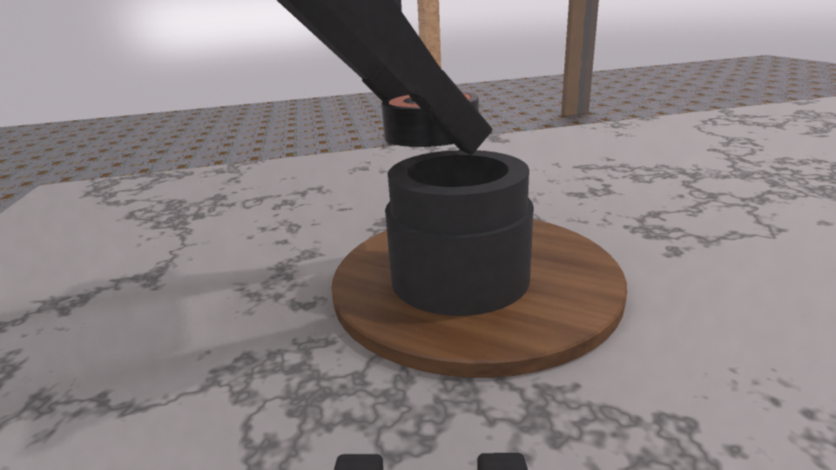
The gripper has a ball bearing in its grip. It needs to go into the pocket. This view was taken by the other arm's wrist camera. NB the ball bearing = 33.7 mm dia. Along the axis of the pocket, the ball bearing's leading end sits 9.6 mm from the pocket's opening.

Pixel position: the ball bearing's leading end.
(431, 134)
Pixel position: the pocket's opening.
(457, 169)
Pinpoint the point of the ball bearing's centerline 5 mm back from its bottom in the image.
(430, 120)
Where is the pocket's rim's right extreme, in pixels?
(508, 167)
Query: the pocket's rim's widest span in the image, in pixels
101 px
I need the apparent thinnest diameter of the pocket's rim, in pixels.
32 px
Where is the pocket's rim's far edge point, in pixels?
(456, 155)
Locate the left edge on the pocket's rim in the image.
(407, 171)
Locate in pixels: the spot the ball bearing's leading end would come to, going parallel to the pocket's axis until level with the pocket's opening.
(432, 161)
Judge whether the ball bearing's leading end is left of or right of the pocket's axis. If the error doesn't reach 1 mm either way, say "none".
left
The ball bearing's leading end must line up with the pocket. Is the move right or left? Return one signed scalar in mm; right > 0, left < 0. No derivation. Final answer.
8.6
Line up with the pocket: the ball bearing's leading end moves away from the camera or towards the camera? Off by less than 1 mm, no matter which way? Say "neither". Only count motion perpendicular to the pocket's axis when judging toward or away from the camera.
towards
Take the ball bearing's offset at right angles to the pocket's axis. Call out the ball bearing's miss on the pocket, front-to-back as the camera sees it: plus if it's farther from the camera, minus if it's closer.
+11.1 mm
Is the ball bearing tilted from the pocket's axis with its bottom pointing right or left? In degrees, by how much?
right, 1°
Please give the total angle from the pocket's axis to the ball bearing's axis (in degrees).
1°
